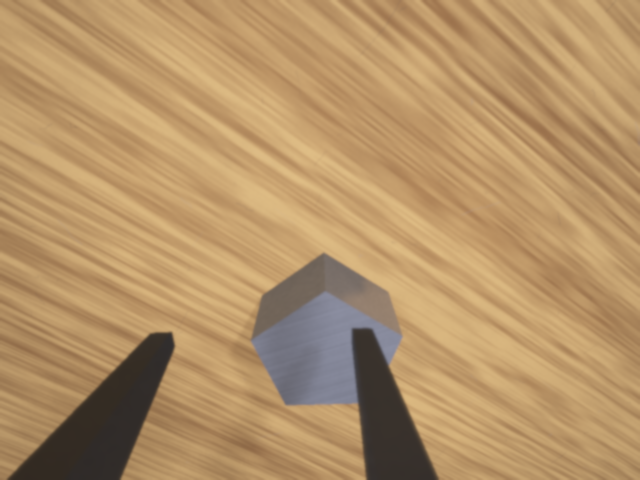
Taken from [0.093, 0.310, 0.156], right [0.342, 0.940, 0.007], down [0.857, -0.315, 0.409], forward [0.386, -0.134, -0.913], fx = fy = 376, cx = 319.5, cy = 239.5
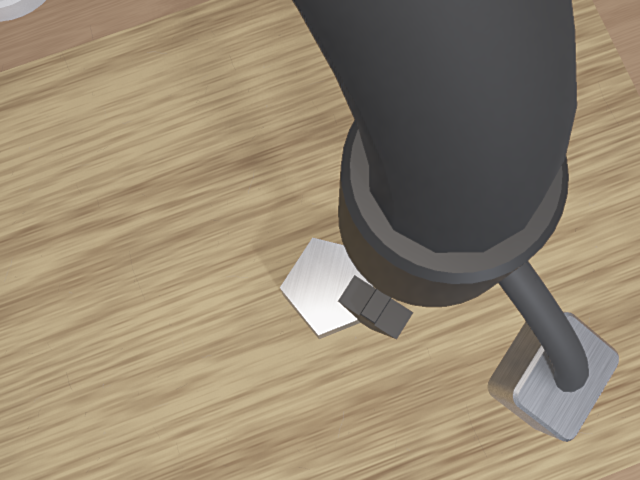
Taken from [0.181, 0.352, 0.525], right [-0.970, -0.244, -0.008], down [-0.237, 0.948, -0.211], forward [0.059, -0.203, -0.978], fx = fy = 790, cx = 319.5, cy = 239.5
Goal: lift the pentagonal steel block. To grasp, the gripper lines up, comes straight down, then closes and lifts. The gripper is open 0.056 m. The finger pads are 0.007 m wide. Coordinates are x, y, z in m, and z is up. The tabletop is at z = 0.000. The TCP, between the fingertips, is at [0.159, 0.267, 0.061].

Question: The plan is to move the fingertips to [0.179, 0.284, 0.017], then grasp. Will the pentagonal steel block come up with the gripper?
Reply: No

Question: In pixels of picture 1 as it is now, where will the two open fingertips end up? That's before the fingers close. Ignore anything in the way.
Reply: [265, 297] and [394, 295]

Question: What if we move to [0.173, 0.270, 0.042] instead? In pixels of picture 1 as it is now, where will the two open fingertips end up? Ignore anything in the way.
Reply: [216, 333] and [366, 330]

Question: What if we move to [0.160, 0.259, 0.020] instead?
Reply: [189, 283] and [324, 280]

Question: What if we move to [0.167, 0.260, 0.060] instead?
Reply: [166, 363] and [337, 359]

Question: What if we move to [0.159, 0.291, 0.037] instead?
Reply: [254, 277] and [407, 274]

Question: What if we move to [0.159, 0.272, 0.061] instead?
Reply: [187, 334] and [365, 330]

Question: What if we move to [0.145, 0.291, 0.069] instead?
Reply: [214, 296] and [419, 292]
